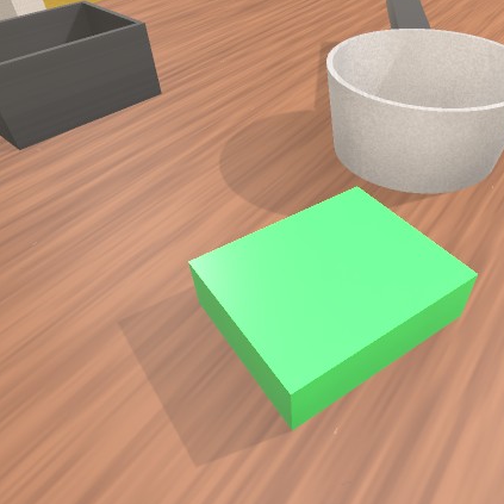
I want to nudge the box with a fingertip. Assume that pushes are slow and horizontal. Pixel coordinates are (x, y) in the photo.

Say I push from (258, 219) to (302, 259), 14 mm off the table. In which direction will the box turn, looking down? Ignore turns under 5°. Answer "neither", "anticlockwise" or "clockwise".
neither
